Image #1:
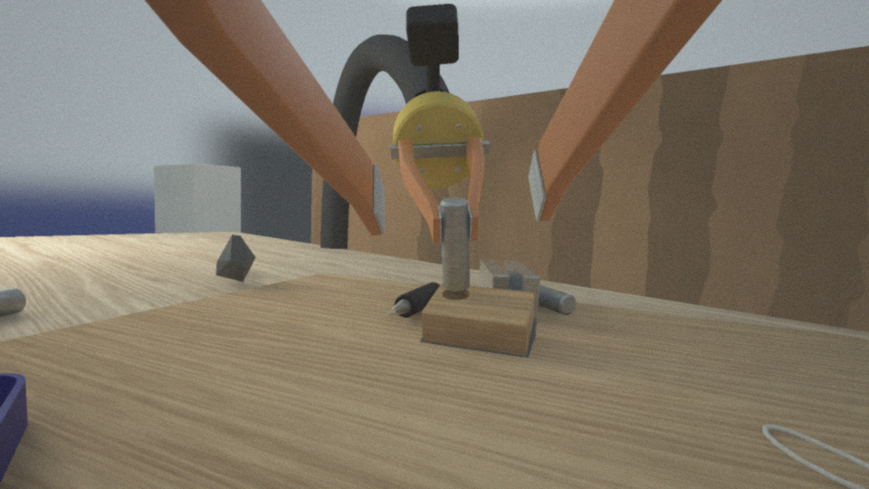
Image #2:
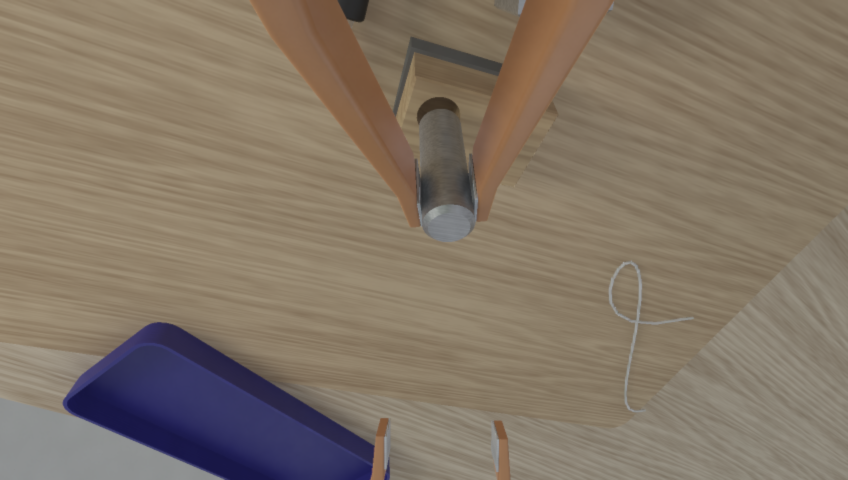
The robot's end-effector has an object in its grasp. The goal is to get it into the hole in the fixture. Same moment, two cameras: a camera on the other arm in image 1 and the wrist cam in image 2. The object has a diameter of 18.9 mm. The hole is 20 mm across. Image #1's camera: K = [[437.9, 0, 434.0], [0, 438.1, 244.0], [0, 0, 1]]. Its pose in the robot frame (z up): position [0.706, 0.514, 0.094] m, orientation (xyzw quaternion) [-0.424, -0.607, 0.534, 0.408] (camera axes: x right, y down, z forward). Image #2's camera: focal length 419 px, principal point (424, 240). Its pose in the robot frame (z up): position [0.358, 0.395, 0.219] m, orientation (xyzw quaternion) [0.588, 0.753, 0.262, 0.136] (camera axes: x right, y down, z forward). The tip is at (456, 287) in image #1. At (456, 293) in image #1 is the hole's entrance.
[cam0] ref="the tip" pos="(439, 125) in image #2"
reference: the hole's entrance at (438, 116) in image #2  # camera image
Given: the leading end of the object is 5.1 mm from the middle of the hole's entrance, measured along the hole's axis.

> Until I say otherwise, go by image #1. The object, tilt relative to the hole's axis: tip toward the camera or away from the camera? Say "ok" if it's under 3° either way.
ok
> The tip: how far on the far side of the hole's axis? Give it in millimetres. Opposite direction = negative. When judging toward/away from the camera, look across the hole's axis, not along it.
-1.1
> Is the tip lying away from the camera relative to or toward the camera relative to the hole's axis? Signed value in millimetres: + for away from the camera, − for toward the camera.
-1.1
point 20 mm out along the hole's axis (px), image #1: (455, 267)
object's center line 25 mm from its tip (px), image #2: (442, 159)
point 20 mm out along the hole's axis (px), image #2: (440, 143)
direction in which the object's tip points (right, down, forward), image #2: [-0.03, -0.75, 0.66]
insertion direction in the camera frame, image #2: [-0.03, -0.75, 0.66]
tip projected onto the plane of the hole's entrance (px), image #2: (439, 118)
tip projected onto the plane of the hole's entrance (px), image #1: (456, 294)
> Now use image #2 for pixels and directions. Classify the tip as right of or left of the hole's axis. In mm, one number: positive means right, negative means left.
0.2
